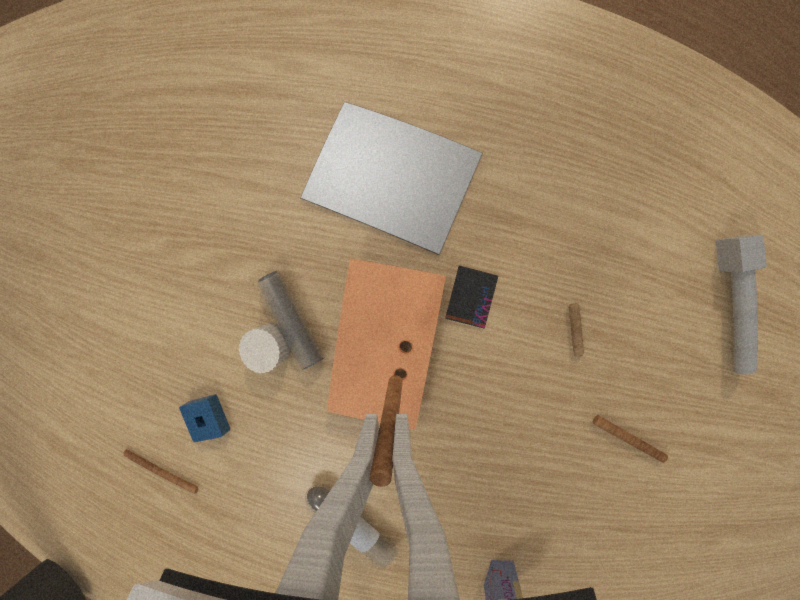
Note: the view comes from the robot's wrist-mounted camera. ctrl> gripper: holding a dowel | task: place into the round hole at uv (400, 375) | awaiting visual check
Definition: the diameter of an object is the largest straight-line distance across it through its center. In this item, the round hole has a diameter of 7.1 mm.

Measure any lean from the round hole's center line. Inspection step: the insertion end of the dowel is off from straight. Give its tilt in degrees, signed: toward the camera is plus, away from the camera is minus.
8°

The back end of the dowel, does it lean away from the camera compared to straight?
Yes

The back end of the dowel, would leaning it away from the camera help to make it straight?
No

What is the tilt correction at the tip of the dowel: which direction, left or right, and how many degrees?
Right, 3°

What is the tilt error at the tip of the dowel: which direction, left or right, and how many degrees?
Left, 3°

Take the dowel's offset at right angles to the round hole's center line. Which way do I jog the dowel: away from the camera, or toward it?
away

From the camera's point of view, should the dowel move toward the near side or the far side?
Toward the far side.

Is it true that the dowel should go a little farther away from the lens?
Yes
